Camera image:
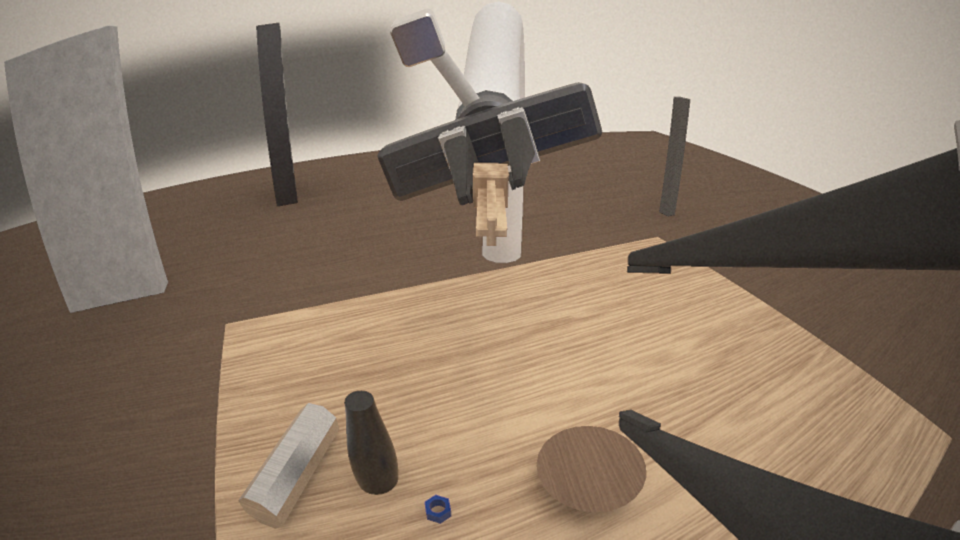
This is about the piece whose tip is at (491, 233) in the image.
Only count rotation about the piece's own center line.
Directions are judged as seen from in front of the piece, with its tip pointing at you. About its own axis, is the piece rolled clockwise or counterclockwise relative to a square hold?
Clockwise
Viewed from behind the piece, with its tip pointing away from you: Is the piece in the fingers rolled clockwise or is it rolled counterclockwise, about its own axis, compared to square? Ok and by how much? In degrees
Counterclockwise, 18.8°
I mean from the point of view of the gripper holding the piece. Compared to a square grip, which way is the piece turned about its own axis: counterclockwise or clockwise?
Counterclockwise
